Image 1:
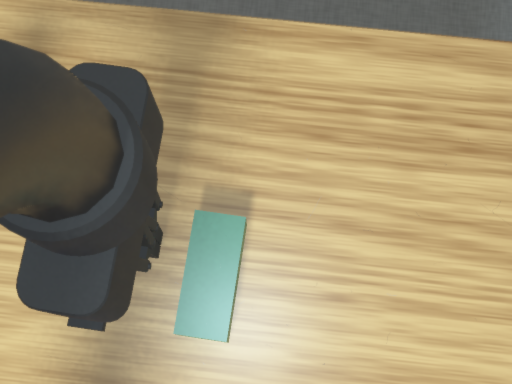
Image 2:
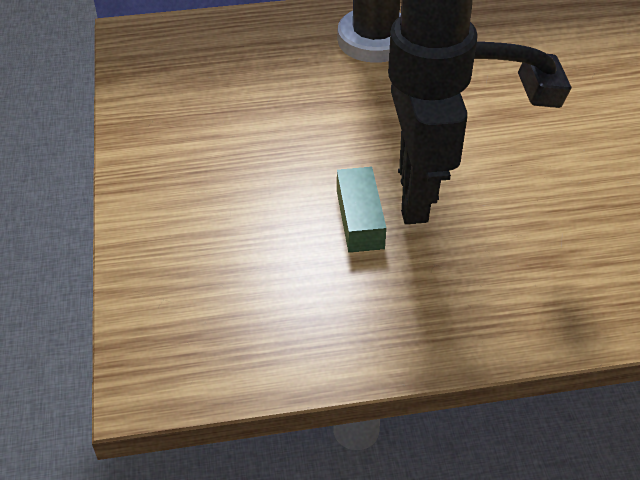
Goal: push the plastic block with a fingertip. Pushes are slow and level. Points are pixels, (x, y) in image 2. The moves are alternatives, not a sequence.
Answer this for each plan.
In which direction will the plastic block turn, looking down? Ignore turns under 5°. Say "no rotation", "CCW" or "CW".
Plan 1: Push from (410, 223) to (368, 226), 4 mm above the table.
CW
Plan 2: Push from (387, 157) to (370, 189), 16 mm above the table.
CCW
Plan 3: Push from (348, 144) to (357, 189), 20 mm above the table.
no rotation
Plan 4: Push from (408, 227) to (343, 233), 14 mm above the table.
CW
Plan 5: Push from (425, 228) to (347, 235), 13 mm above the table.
CW
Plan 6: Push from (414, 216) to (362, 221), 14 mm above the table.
CW
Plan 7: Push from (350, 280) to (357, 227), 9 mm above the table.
no rotation
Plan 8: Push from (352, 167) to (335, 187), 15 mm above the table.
CCW
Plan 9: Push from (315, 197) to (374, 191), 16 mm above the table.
CW
